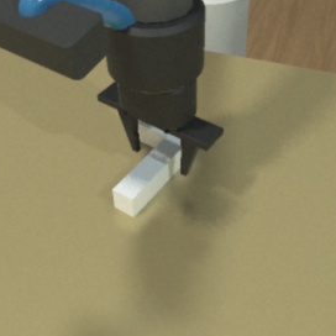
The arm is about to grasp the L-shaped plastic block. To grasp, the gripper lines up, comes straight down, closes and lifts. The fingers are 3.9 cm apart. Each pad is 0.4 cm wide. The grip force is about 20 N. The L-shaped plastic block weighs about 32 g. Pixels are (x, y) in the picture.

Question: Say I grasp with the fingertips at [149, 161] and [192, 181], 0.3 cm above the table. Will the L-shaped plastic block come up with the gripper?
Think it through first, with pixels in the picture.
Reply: Way in: clear.
The fingers overlap it by 1.6 cm from their tips.
Width at the pads: 1.6 cm
Once gripped, the pads press on it head-on.
Weight: about 32 g
Center of mass: [157, 158], 0.5 cm horizontally from the middle of where it's gripped
The pads can hold that.
Answer: Yes.
